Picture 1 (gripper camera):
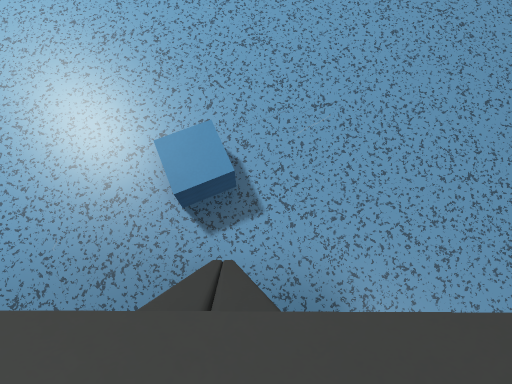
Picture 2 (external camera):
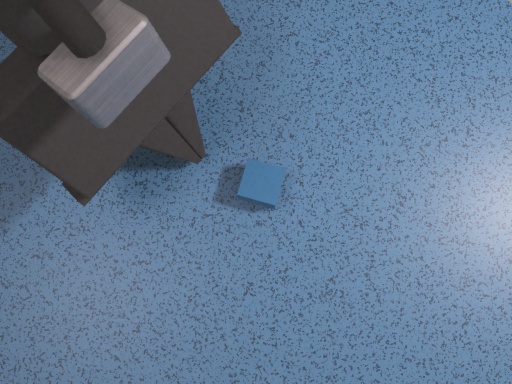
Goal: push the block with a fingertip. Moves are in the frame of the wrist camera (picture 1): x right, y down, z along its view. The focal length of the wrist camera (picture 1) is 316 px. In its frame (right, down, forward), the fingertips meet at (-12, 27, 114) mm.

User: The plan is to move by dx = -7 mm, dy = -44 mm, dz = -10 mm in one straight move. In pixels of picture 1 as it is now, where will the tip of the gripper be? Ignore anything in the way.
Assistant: (198, 141)

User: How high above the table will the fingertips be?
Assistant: 33 mm

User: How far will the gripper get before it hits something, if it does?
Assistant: All the way

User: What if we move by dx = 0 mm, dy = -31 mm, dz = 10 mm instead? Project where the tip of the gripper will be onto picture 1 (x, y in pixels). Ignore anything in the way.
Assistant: (225, 181)
